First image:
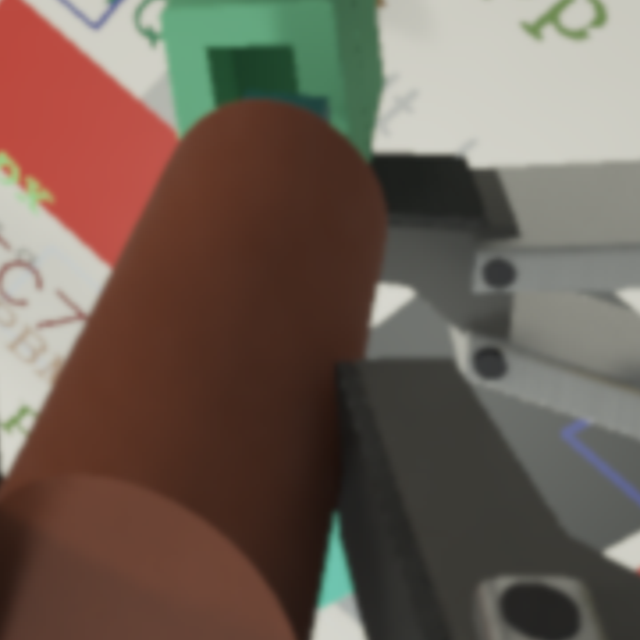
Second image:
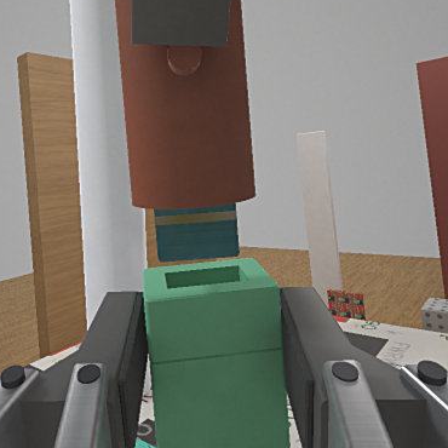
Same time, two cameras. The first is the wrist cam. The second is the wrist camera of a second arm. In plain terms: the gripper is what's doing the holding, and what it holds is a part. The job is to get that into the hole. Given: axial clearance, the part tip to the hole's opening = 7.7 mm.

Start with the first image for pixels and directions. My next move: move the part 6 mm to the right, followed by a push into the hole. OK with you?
Not yet. That move goes the wrong way. Twist the part 5 degrees anticlockwise, as seen from its back end. Move the part 6 mm to the left. Then guide it straight in.
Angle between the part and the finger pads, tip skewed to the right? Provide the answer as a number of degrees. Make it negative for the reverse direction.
17
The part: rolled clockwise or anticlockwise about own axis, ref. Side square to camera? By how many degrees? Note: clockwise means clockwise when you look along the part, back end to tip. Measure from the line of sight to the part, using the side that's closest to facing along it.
Anticlockwise, 18 degrees
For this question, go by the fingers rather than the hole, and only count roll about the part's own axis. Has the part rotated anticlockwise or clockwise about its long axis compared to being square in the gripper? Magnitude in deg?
Anticlockwise, 1 degree
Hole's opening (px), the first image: [258, 115]
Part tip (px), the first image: [290, 157]
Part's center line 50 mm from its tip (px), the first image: [199, 423]
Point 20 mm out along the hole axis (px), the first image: [229, 192]
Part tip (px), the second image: [197, 253]
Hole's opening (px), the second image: [205, 276]
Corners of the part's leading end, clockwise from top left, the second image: [161, 251], [232, 245], [237, 256], [160, 262]
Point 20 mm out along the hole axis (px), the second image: [199, 199]
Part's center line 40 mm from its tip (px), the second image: [184, 90]
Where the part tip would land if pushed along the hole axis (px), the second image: [200, 284]
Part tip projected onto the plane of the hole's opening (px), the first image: [299, 128]
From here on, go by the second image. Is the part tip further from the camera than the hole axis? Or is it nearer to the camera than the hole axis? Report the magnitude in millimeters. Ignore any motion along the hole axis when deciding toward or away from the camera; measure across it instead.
Nearer, 5 mm
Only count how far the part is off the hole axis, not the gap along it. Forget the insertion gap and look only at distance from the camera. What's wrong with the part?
Too close to the camera.
